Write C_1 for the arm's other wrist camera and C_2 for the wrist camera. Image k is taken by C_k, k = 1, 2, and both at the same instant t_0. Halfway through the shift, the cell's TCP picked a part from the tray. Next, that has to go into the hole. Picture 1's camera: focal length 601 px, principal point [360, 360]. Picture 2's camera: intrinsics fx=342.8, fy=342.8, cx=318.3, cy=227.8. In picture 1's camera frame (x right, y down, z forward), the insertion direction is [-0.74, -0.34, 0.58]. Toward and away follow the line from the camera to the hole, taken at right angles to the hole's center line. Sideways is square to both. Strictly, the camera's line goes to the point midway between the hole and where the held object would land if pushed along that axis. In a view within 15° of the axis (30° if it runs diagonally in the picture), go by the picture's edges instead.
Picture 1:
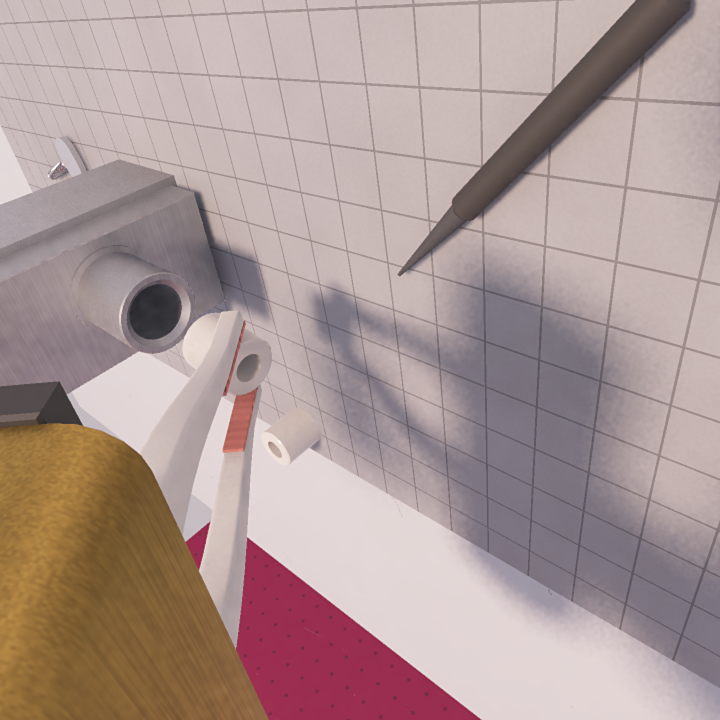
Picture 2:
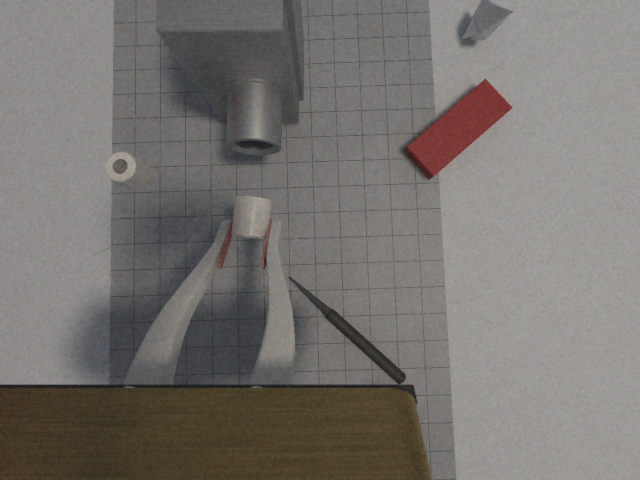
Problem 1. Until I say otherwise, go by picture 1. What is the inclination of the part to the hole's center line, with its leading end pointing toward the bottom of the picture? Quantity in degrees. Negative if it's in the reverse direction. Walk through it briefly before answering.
Leading end at [208, 340]
10 mm back along its center line: [229, 354]
If it were straight, that would be at [229, 351]
The difference has a component of 2.6 px toward the bottom of the picture
At about 3.52 px/mm, that's 2.6 / 3.52 = 0.7 mm
Its rear end leans asin(0.7 / 10) = 4° that way, so its leading end points toward the top of the picture
So: -4
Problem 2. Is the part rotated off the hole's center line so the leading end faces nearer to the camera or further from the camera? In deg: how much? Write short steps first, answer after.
Leading end at [208, 340]
10 mm back along its center line: [229, 354]
If it were straight, that would be at [229, 351]
The difference has a component of 1.6 px further from the camera
At about 2.58 px/mm, that's 1.6 / 2.58 = 0.6 mm
Its rear end leans asin(0.6 / 10) = 3° that way, so its leading end points nearer to the camera
So: nearer, 3°
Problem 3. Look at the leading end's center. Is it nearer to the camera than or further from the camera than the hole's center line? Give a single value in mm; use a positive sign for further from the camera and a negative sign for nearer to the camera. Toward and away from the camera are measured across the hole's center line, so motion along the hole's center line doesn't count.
-0.1
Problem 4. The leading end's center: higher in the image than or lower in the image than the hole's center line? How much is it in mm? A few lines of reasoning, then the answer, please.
Leading end at [208, 340], hole at [160, 314]
Gap along the axis ≈ 26.2 mm
Pushed straight in, it lands at [159, 314]
Its miss has a component of 0.3 px toward the bottom of the picture
Scale that way ≈ 3.14 px/mm
Offset = 0.3 / 3.14 = 0.1 mm
So: lower, 0.1 mm
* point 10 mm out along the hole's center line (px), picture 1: [177, 323]
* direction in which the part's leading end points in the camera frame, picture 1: [-0.73, -0.42, 0.53]
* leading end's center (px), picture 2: [253, 199]
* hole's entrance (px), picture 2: [254, 148]
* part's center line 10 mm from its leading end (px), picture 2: [251, 219]
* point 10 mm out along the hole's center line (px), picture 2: [254, 167]
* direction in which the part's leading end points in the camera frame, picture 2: [0.09, -0.99, 0.10]
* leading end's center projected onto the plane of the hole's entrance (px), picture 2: [254, 147]
